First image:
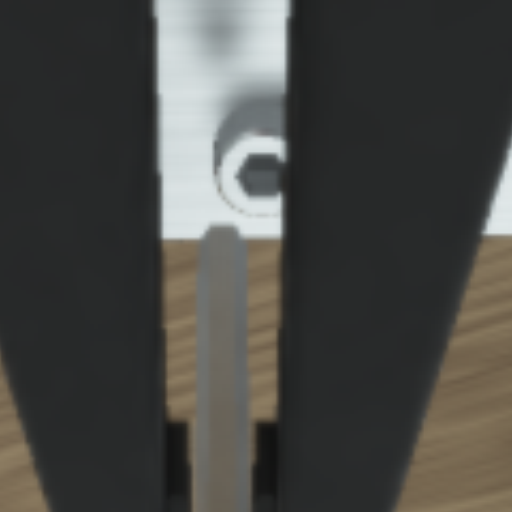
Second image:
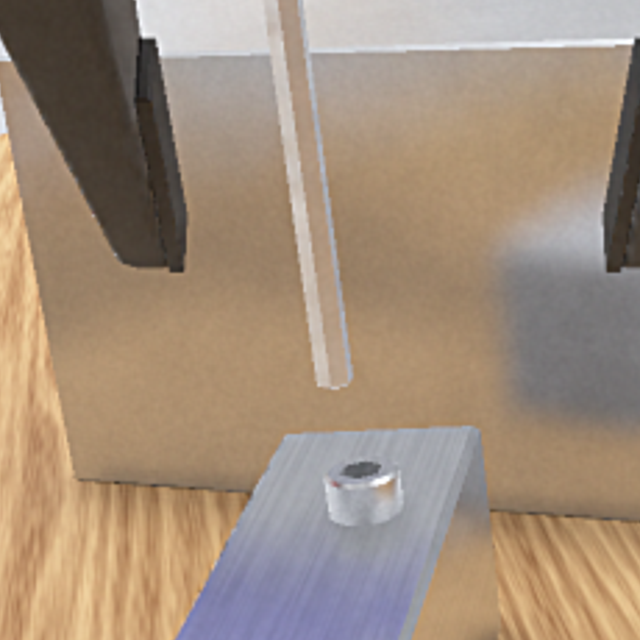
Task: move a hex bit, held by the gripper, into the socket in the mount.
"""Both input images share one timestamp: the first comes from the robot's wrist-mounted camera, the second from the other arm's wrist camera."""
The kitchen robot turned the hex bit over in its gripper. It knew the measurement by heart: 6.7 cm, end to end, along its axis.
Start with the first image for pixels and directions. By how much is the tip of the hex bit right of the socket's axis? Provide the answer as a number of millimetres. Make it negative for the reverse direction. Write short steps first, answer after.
Tip at (222, 242), socket at (262, 176)
Gap along the axis ≈ 11.1 mm
Pushed straight in, it lands at (222, 169)
Its miss has a component of 40.2 px left
Scale that way ≈ 12.29 px/mm
Offset = 40.2 / 12.29 = 3.3 mm
Final answer: -3.3
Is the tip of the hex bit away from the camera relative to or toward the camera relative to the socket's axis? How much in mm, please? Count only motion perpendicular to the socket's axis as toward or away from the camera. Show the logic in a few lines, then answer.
The first image: tip at (222, 242), socket at (262, 176)
The second image: tip at (335, 383), socket at (361, 469)
Let g be the gap along the axis, d the offset away from the first image's camera, and s the offset to the right in the first image
s ≈ -3.3 mm
In the first image it looks 4.8 mm out along the axis: 0.49 g + 0.87 d + 0.01 s = 4.8
In the second image it looks 9.1 mm out along the axis: 0.92 g - 0.09 d + 0.38 s = 9.1
Solving: g = 11.2 mm, d = -0.7 mm
Final answer: Toward, 0.7 mm
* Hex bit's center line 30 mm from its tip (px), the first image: (222, 468)
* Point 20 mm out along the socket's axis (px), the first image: (265, 310)
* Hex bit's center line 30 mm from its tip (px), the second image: (295, 92)
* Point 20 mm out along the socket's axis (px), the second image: (336, 289)
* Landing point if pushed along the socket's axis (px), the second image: (349, 483)
